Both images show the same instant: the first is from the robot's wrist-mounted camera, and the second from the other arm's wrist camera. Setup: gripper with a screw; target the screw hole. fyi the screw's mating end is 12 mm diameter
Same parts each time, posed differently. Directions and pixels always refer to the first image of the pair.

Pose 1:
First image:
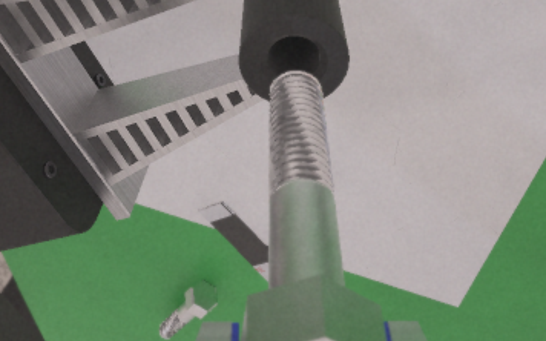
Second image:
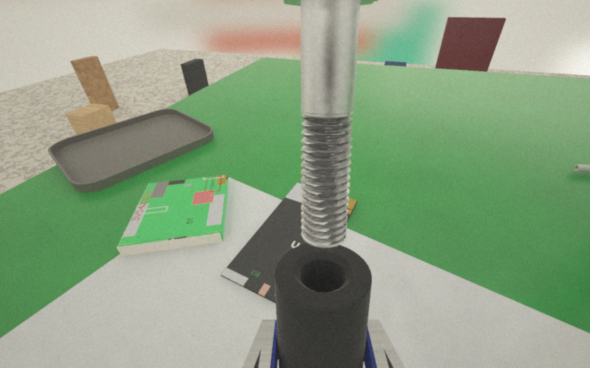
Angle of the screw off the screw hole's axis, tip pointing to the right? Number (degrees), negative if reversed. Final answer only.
0
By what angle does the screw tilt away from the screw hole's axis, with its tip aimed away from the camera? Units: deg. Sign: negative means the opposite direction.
0
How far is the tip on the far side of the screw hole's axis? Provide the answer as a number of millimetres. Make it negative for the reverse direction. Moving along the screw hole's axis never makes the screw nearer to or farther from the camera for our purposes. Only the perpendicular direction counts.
0.0

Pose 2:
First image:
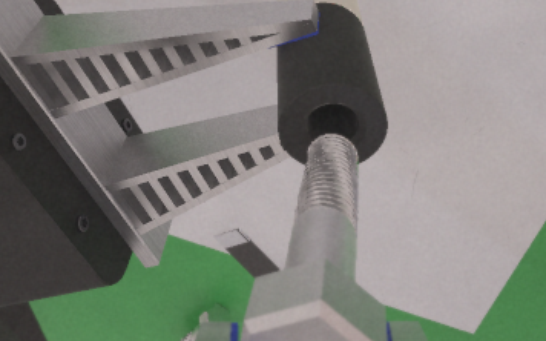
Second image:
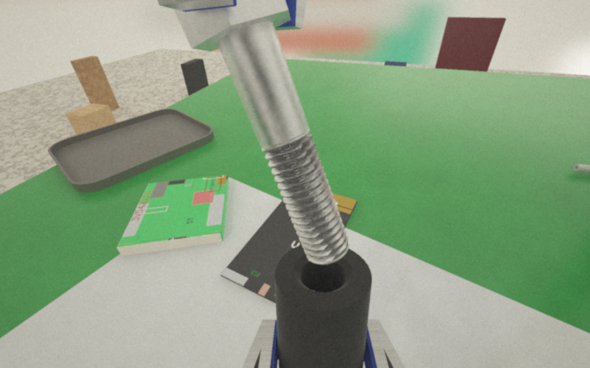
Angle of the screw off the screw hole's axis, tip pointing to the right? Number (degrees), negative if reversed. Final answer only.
+6
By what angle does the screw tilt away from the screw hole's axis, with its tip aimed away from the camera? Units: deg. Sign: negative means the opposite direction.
+18
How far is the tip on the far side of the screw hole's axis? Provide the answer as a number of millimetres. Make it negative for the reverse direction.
+1.5

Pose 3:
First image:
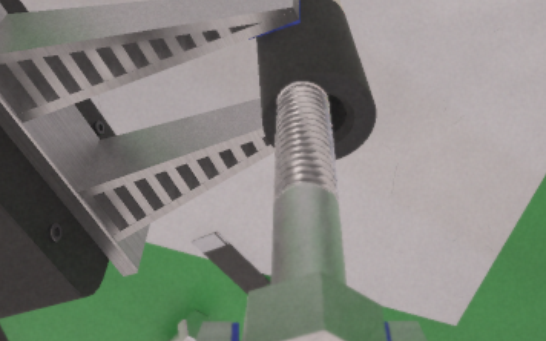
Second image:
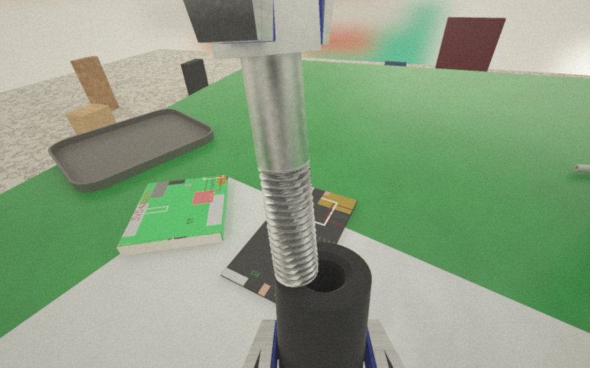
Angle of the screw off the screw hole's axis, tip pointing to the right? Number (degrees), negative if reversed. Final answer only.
+5
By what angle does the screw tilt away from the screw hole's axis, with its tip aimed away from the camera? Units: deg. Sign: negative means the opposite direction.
+4
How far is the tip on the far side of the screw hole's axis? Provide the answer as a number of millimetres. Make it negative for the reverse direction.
-6.6
